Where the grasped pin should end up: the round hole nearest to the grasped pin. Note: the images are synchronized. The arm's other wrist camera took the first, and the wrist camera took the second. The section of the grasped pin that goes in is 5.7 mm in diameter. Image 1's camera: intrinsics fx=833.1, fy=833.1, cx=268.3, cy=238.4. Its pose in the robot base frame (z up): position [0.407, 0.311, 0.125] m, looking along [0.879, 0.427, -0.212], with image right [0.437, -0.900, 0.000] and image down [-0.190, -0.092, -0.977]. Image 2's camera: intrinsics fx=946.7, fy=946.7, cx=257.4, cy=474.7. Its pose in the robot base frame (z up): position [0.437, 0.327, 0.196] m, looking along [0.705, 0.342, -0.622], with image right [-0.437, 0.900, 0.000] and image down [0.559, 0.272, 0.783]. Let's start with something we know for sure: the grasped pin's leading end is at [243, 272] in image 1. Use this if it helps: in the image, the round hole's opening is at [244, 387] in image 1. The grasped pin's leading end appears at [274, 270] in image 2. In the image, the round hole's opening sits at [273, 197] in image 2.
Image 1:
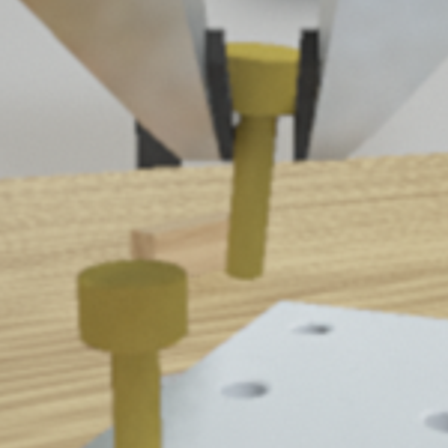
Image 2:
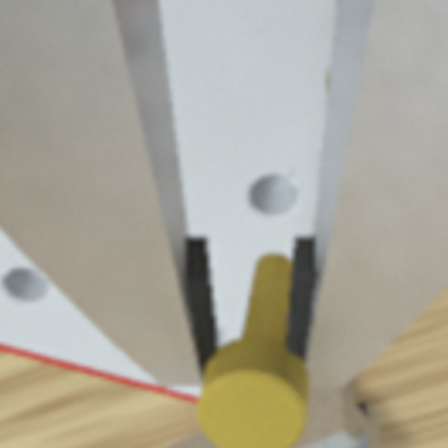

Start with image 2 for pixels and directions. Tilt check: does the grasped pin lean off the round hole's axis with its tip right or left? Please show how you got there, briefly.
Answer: Tip at [274, 270]
30 mm back along its center line: [253, 406]
If it were straight, that would be at [277, 437]
The difference has a component of 23.3 px left
At about 8.7 px/mm, that's 23.3 / 8.7 = 2.7 mm
Its tail end leans asin(2.7 / 30) = 5° that way, so its tip points right
=> right
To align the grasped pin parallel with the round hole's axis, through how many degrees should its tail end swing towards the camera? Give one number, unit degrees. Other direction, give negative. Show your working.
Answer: If it were straight, the grasped pin would be seen about 39° from end-on
It's seen about 30° from end-on
Its tail end leans 39 - 30 = 9° towards the camera, so its tip points away from the camera
=> -9
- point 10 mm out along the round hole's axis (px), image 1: [244, 324]
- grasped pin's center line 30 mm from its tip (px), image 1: [262, 66]
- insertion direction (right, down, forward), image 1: [0.00, 0.98, 0.21]
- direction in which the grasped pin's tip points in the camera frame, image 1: [-0.09, 0.93, 0.36]
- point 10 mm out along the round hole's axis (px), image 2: [274, 239]
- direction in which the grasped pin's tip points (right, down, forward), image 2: [0.09, -0.67, 0.74]
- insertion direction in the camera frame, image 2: [0.00, -0.78, 0.62]
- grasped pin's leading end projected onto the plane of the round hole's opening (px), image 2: [273, 189]
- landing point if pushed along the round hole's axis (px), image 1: [244, 391]
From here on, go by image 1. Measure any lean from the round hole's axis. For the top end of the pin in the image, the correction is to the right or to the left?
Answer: left
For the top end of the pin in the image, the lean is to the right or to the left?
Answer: right
